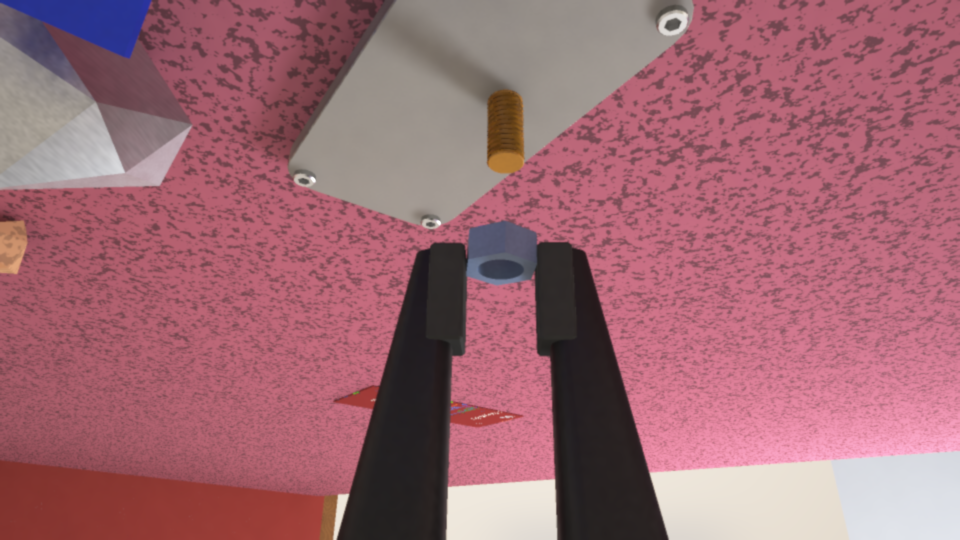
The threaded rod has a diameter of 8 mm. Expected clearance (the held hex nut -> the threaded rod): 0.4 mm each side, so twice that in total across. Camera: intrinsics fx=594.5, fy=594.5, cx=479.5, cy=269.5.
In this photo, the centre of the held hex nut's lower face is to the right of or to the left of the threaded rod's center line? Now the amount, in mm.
1 mm left
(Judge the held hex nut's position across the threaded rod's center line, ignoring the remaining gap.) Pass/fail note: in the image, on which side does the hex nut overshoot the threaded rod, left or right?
Left
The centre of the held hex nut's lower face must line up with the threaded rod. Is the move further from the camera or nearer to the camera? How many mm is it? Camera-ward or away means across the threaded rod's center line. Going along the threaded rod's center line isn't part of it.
1 mm nearer
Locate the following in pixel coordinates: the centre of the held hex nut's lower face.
[501, 238]
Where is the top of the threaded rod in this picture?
[505, 163]
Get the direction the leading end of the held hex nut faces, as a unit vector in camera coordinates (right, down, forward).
[0.03, -0.90, 0.43]
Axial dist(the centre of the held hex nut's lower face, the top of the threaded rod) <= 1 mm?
No
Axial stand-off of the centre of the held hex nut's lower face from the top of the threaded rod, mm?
17 mm
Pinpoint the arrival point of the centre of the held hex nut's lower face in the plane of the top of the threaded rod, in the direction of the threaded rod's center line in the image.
[500, 165]
